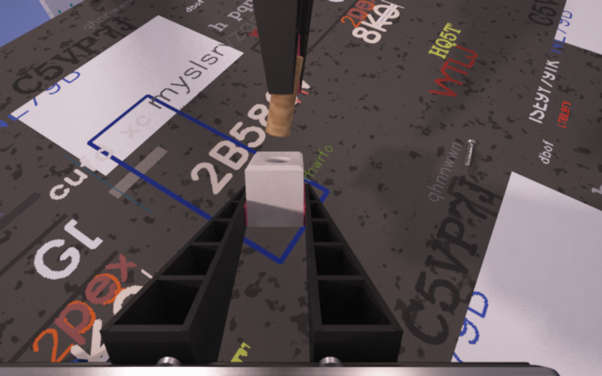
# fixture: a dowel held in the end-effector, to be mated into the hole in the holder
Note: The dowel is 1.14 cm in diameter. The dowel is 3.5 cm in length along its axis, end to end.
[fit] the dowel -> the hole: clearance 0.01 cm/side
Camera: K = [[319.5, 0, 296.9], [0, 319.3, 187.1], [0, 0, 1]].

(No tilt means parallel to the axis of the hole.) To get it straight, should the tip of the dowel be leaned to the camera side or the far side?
Lean it 5° to the camera side.
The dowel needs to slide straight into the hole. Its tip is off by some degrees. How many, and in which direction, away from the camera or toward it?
5 degrees, away from the camera.
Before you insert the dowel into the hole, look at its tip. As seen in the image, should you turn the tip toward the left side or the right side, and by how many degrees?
The right side, 10 degrees
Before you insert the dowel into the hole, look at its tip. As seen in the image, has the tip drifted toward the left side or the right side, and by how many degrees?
The left side, 10 degrees
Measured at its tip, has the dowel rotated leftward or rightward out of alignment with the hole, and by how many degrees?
Leftward, 10°
